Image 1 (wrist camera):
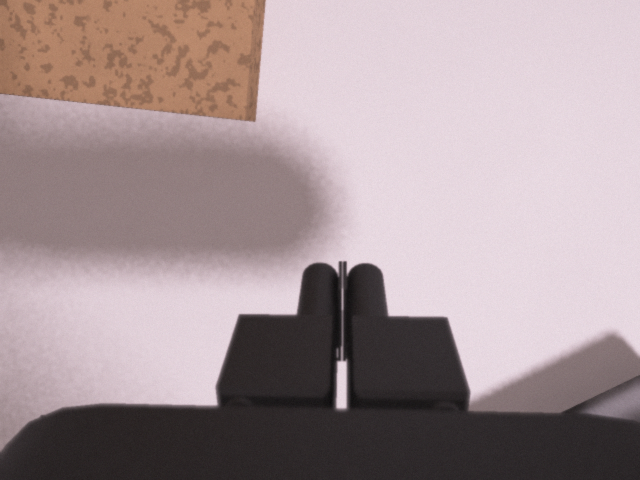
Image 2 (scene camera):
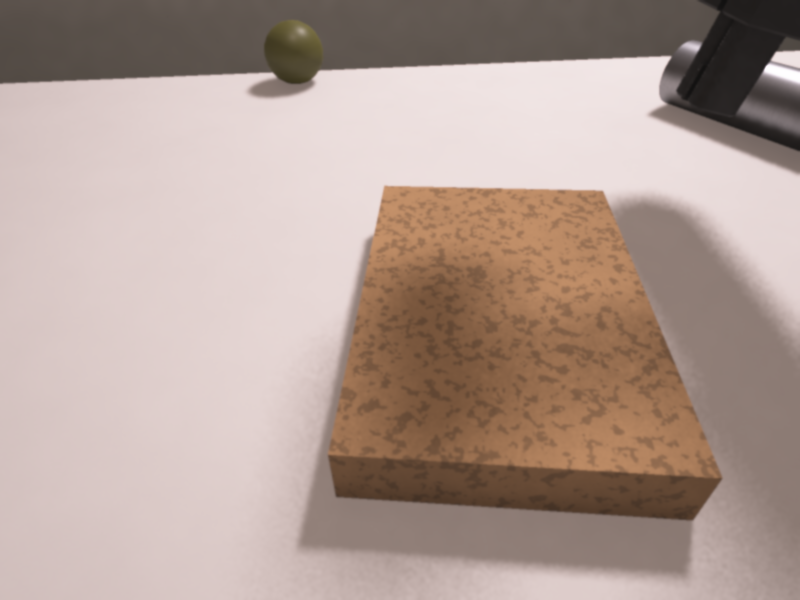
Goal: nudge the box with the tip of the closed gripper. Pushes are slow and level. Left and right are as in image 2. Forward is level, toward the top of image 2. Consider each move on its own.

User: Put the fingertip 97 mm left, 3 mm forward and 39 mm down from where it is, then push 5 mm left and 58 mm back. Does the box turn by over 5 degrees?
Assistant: No

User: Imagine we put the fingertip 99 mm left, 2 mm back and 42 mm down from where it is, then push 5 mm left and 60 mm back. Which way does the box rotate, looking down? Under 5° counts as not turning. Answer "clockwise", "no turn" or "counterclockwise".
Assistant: no turn

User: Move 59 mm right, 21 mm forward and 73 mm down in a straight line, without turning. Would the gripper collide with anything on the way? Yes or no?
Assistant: Yes

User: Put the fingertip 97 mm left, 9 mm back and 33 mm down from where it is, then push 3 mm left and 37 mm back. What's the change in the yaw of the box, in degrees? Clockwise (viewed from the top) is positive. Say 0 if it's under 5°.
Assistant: 0

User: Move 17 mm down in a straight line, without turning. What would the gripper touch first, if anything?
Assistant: Nothing

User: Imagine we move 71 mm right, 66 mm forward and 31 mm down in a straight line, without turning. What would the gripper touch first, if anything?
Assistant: The solid steel rod
